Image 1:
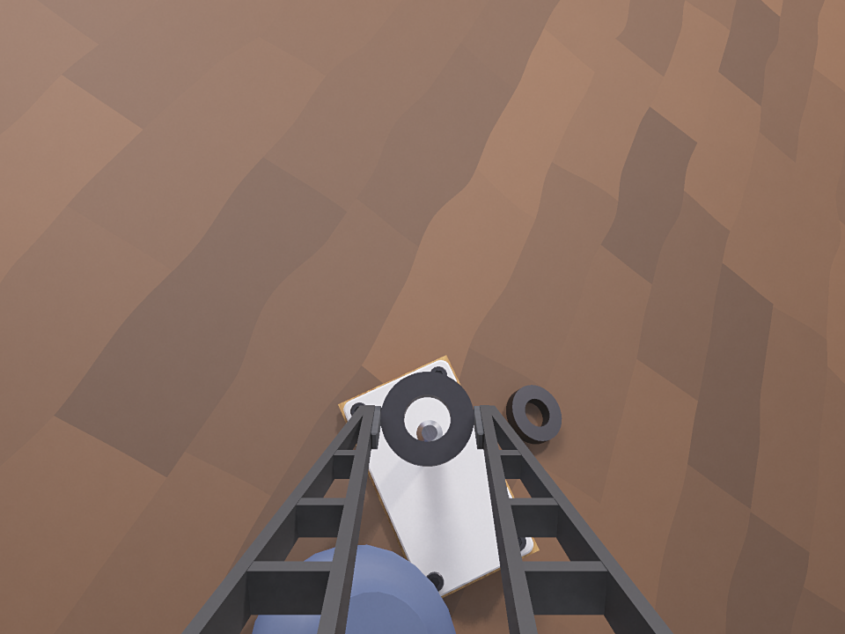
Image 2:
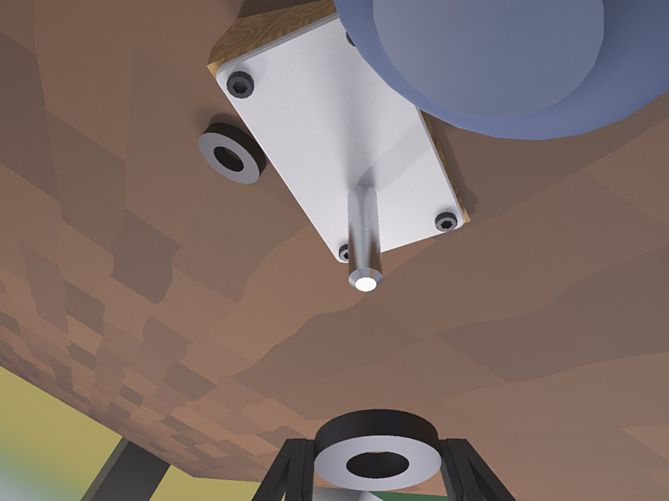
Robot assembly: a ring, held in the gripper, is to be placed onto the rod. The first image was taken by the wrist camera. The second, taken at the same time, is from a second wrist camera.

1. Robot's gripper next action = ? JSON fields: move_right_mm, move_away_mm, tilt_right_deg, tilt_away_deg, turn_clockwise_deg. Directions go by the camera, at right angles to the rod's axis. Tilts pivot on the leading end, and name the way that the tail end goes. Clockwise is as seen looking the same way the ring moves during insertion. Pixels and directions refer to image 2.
{"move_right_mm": -0.7, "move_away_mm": 0.3, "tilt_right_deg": 0, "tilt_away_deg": 0, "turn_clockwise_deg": 0}

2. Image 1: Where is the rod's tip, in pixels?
[429, 432]

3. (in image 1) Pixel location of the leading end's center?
[427, 420]

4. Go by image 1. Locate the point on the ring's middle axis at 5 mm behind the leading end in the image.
[427, 418]

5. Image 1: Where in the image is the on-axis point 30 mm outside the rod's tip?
[429, 423]

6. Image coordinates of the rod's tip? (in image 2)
[365, 284]

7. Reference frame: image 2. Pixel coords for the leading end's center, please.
[376, 438]

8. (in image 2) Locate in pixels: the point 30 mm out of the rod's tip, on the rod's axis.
[370, 388]

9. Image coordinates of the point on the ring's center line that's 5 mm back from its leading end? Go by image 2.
[377, 462]

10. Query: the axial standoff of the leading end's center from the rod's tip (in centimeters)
4.18 cm

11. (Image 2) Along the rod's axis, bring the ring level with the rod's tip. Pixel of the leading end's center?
[368, 283]

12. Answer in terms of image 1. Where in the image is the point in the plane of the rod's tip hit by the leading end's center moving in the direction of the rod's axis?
[427, 433]
